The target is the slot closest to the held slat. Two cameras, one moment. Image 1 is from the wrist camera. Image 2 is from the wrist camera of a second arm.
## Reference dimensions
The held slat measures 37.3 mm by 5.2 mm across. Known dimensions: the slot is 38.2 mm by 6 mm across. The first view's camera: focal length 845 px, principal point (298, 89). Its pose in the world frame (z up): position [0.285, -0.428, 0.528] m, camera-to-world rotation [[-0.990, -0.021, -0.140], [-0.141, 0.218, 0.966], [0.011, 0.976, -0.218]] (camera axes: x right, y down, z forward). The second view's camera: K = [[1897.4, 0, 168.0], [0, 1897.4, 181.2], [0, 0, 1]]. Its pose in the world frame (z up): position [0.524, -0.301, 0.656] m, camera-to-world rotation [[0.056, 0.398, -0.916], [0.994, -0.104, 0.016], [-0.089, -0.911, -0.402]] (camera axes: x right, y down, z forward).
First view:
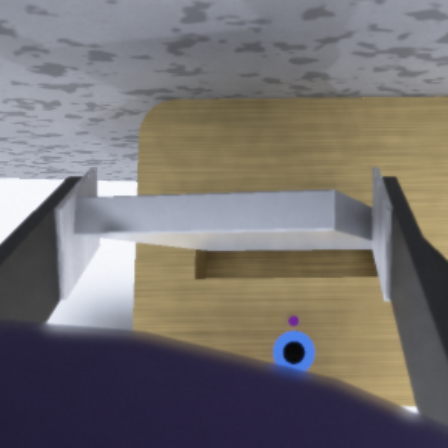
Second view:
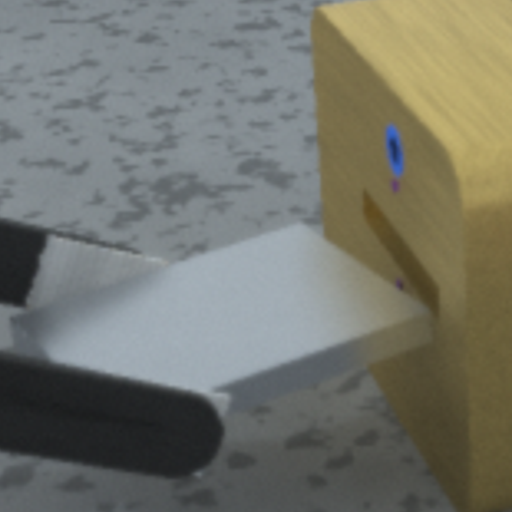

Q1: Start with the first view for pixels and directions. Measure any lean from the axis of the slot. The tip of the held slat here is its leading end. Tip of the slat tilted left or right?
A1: Right
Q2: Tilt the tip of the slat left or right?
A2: Left
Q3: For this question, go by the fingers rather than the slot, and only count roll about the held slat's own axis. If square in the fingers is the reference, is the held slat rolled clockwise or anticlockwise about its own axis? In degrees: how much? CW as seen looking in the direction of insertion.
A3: 0°
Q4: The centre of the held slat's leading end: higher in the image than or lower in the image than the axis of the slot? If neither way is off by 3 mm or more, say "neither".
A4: Higher
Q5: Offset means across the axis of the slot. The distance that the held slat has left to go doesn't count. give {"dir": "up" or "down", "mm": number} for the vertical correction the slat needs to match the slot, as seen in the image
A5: {"dir": "down", "mm": 4.7}
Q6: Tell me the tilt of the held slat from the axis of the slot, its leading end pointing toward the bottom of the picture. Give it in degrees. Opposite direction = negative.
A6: 1
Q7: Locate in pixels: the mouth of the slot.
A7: (293, 262)
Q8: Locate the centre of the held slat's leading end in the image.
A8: (302, 236)
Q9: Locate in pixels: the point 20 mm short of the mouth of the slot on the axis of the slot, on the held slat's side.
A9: (292, 259)
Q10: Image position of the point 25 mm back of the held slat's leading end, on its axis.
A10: (261, 226)
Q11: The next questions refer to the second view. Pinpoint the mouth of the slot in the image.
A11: (399, 251)
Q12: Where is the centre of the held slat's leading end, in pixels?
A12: (364, 278)
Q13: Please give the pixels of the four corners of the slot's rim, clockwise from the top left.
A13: (362, 186), (438, 287), (440, 324), (364, 219)
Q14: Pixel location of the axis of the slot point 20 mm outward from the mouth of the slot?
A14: (273, 272)
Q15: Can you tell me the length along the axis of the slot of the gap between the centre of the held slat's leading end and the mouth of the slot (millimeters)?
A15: 5.2
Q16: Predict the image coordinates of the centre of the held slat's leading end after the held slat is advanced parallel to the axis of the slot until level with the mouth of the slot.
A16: (396, 273)
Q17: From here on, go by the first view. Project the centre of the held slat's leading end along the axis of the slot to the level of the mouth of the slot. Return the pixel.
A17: (302, 237)
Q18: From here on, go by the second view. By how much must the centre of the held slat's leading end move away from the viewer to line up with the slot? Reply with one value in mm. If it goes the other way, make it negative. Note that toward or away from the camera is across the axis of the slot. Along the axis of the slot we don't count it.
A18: -3.9
